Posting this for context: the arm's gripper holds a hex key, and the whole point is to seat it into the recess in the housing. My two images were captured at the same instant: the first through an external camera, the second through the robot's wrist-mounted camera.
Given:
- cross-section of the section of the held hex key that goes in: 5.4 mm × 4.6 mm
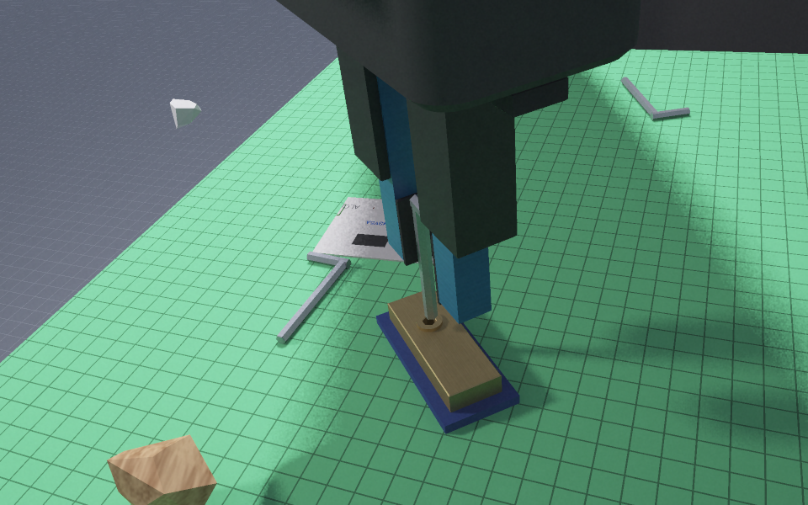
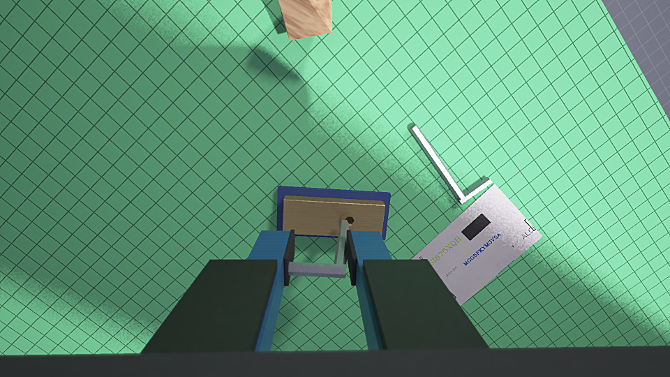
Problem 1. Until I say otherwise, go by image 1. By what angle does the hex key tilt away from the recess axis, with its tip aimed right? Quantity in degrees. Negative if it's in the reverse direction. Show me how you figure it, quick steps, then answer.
Tip at (431, 315)
30 mm back along its center line: (425, 262)
If it were straight, that would be at (424, 257)
The difference has a component of 0.5 px right
At about 2.62 px/mm, that's 0.5 / 2.62 = 0.2 mm
Its tail end leans asin(0.2 / 30) = 0° that way
Final answer: 0
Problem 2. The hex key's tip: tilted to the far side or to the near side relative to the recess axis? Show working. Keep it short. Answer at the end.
If it were straight, the hex key would be seen about 49° from end-on
It's seen about 42° from end-on
Its tail end leans 49 - 42 = 7° to the near side, so its tip points to the far side
Final answer: far side
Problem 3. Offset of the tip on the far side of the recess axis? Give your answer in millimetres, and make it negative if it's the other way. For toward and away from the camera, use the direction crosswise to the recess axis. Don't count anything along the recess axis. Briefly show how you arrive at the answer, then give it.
Image 1: tip at (431, 315), recess at (429, 320)
Image 2: tip at (344, 223), recess at (349, 220)
Let g be the gap along the axis, d the offset away from image 1's camera, and s the offset to the right in image 1
s ≈ 1.1 mm
In image 1 it looks 1.7 mm out along the axis: 0.75 g + 0.66 d = 1.7
In image 2 it looks -3.3 mm across the axis (right is positive): 0.79 d - 0.62 s = -3.3
Solving: g = 5.2 mm, d = -3.3 mm
Final answer: -3.3
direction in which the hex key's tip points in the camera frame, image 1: [0.10, 0.73, 0.67]
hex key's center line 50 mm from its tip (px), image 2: (340, 261)
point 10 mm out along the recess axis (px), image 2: (351, 227)
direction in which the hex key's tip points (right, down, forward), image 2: [0.06, -0.21, 0.98]
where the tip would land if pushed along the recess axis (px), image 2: (343, 220)
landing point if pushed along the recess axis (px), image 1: (432, 325)
